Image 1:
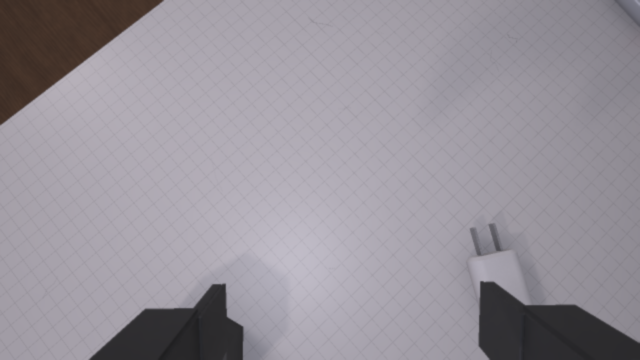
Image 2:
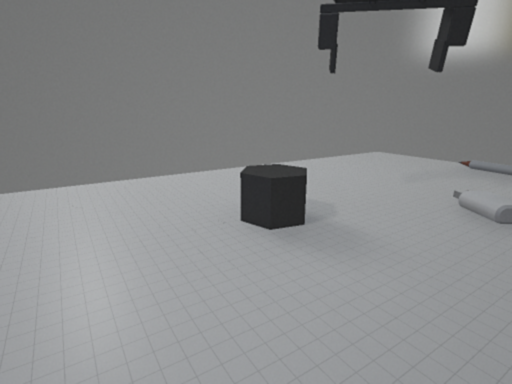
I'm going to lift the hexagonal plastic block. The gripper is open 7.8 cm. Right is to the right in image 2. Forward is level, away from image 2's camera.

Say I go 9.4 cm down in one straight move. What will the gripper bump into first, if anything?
Nothing
